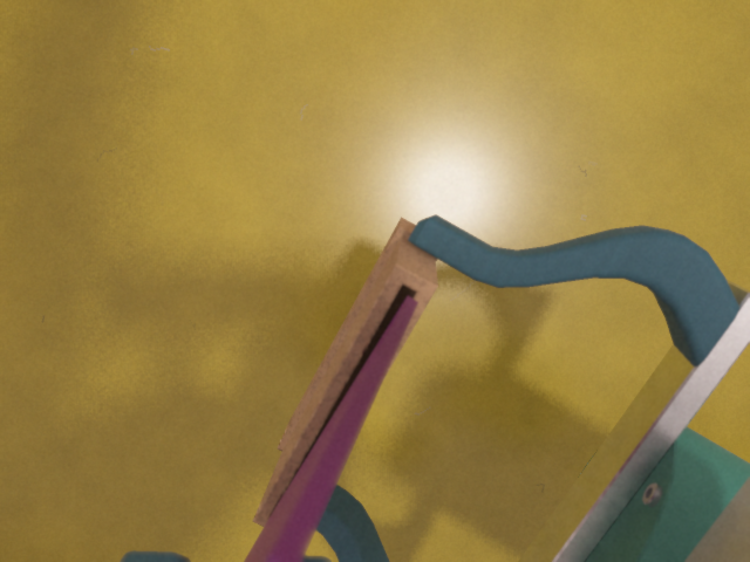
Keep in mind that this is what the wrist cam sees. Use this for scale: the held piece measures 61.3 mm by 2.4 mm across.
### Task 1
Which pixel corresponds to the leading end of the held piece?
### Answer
(339, 416)
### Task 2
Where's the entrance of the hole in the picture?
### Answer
(339, 411)
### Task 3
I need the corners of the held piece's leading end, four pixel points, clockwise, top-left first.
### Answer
(407, 296), (417, 302), (279, 522), (270, 516)
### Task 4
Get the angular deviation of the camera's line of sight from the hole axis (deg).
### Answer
26.9 deg
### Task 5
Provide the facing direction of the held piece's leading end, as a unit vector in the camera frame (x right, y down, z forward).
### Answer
[0.19, -0.23, 0.95]
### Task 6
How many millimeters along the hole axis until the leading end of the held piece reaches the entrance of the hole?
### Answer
2 mm
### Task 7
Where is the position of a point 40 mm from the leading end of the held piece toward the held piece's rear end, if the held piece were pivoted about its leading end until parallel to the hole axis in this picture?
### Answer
(305, 538)
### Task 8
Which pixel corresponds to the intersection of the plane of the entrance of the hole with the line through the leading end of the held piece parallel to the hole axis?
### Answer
(340, 413)
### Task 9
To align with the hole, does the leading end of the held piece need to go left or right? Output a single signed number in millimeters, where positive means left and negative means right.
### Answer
0
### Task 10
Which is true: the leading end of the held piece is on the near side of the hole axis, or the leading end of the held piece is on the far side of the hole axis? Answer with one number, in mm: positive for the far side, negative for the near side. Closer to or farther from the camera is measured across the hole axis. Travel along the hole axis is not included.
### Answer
0
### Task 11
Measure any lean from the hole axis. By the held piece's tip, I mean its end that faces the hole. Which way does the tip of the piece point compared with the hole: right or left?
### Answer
Right
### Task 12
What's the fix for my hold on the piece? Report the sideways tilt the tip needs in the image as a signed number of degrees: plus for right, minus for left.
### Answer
-6.5°
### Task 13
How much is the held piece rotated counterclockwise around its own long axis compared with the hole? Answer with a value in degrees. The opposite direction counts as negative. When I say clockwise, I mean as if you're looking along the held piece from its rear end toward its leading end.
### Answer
-1.9
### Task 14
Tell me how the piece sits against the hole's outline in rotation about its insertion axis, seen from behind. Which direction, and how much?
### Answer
Clockwise, 1.9 degrees
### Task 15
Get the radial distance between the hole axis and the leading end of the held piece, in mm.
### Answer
0 mm
